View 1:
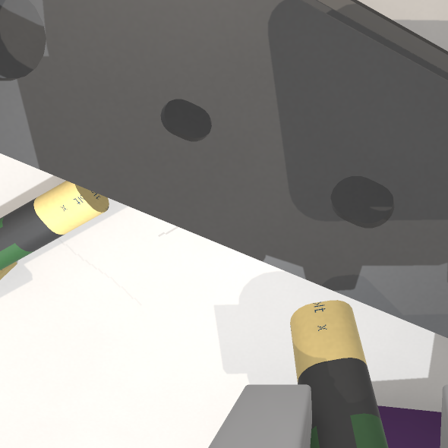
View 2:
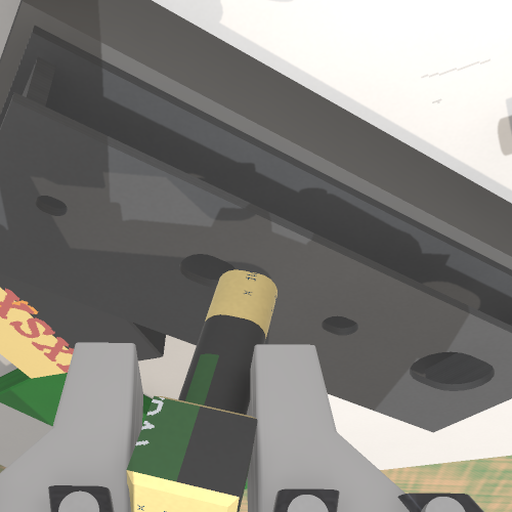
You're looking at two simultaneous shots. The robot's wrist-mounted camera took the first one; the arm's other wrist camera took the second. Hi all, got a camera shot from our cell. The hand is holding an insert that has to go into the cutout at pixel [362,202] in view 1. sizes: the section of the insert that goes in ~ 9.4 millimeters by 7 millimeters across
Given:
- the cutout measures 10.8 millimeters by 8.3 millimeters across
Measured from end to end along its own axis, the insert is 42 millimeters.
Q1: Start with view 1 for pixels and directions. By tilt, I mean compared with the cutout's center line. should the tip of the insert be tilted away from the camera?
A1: yes
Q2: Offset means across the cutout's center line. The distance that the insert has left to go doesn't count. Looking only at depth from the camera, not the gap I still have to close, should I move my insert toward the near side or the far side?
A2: Toward the near side.
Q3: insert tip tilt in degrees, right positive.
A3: -9
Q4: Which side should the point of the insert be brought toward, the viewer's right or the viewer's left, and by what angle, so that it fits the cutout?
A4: The viewer's right, 9°
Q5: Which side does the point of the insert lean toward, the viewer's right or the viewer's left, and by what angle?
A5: The viewer's left, 9°
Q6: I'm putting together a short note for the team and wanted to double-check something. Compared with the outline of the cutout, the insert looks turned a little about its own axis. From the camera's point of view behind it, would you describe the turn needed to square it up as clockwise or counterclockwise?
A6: Clockwise
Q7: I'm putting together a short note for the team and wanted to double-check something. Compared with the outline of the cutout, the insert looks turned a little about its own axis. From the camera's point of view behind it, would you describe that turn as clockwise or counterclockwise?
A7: Counterclockwise
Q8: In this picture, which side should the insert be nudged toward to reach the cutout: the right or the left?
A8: It should be nudged toward the right.
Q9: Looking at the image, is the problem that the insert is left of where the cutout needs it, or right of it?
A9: It's left of it.
